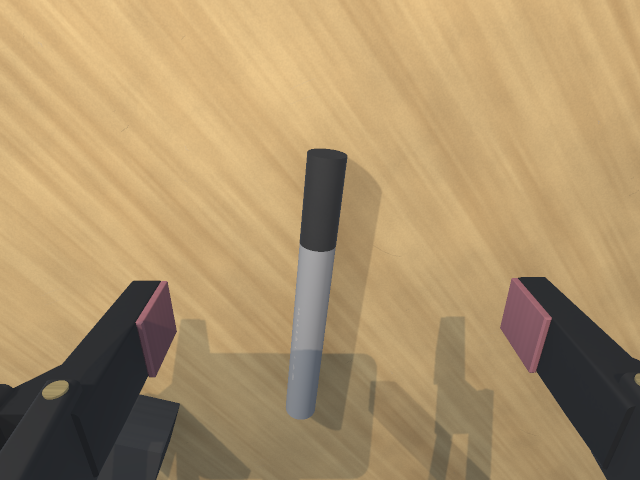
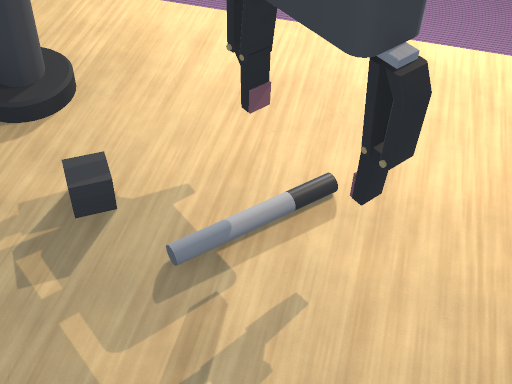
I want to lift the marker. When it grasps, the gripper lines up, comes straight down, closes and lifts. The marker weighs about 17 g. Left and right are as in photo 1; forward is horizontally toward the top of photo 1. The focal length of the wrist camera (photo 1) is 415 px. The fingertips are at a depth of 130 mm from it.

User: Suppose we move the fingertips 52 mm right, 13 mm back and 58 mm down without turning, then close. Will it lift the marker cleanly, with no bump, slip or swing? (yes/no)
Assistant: no

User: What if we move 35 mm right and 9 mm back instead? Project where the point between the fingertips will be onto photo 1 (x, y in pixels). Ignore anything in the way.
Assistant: (448, 326)

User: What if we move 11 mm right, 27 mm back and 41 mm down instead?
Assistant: (357, 302)

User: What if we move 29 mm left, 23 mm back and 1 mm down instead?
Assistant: (253, 361)
